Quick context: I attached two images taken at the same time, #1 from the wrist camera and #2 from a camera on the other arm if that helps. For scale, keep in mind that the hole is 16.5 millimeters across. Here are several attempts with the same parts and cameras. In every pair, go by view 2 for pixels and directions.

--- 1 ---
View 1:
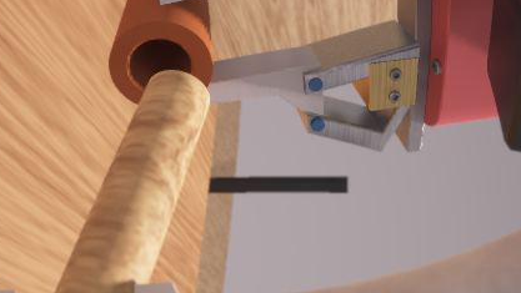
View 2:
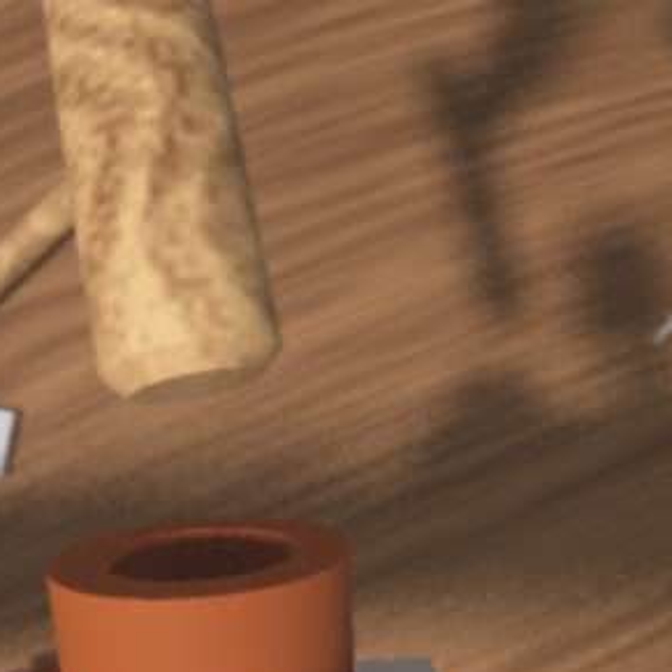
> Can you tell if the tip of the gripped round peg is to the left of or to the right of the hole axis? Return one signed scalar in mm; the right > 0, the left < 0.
1

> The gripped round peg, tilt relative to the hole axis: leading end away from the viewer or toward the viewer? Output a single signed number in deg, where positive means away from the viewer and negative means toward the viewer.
-16

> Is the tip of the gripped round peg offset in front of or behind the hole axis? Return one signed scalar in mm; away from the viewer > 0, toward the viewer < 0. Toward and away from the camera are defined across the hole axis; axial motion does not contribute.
-6

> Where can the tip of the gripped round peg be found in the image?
(195, 386)

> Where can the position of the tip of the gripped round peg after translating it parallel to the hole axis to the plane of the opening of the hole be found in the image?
(209, 569)

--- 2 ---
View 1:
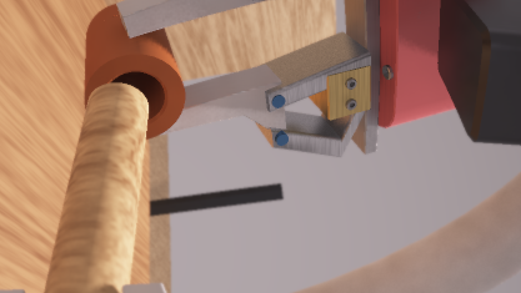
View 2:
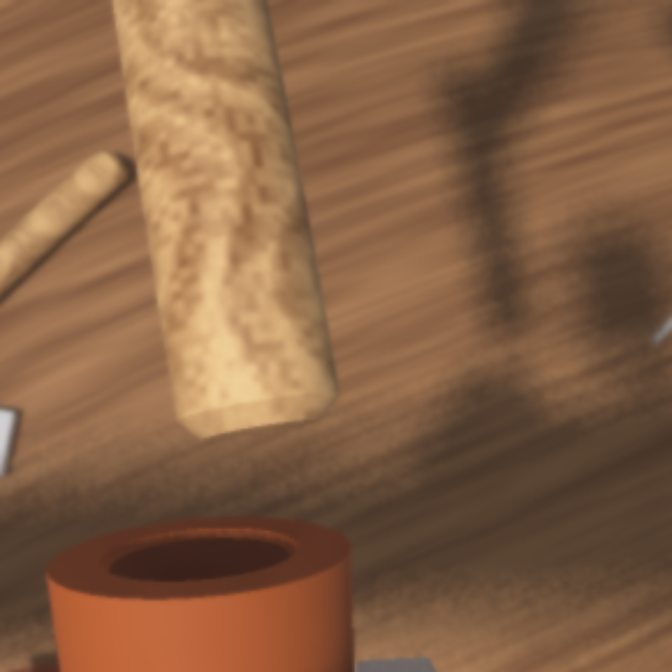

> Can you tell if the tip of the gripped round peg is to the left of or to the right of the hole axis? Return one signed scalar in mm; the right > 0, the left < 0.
7

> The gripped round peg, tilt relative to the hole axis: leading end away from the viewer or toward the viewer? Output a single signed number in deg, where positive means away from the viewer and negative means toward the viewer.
-11

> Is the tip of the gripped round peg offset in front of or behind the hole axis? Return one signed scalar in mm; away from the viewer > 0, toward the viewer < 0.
3

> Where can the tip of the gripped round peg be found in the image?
(262, 429)

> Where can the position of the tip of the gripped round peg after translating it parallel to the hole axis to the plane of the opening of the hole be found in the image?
(268, 539)

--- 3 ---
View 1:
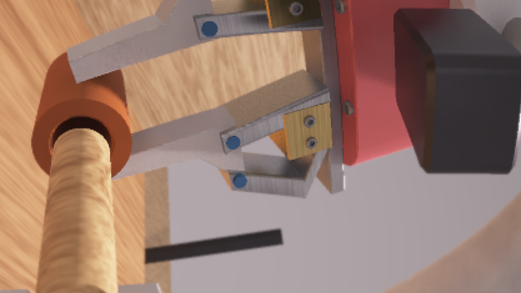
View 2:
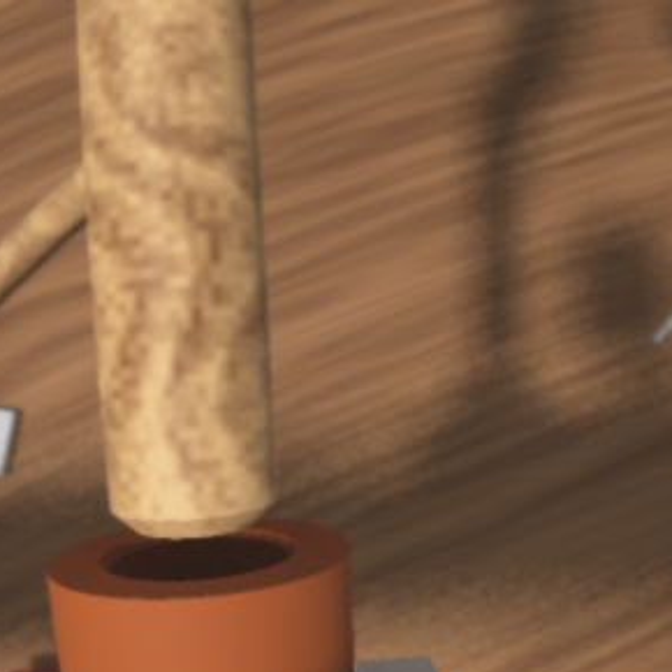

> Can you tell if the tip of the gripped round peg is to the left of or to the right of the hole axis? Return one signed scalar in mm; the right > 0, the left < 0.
0

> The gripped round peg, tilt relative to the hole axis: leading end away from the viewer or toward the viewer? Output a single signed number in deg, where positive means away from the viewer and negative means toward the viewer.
0

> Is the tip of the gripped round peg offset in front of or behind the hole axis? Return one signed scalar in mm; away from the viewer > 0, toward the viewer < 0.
0

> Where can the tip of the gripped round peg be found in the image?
(196, 522)

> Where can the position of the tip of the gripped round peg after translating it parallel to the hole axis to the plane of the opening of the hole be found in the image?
(198, 551)
